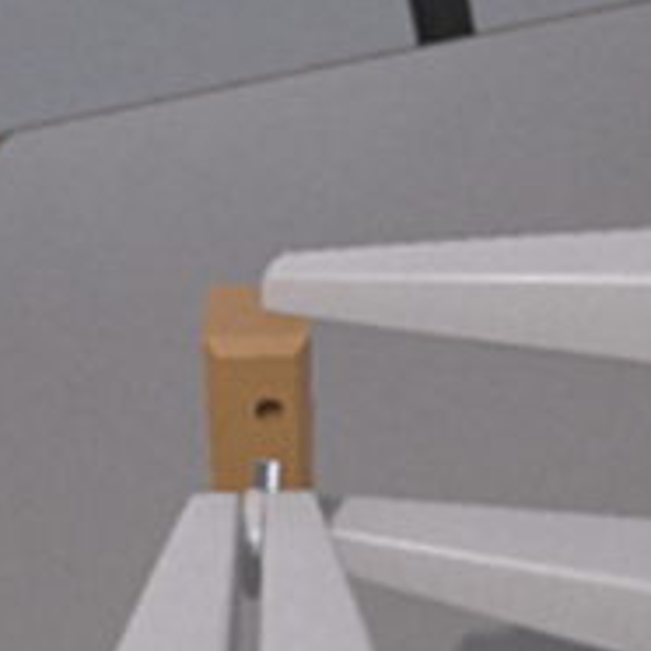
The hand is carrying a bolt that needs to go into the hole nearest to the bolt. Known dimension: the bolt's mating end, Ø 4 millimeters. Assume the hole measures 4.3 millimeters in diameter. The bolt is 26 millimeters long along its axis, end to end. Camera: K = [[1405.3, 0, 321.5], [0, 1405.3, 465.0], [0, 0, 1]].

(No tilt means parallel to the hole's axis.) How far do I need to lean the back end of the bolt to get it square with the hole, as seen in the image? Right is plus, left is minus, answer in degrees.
3.2°
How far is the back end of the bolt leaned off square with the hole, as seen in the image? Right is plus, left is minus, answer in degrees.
-3.2°
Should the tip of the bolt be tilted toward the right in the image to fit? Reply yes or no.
no
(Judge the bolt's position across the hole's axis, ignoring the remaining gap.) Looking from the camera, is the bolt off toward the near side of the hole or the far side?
Far side
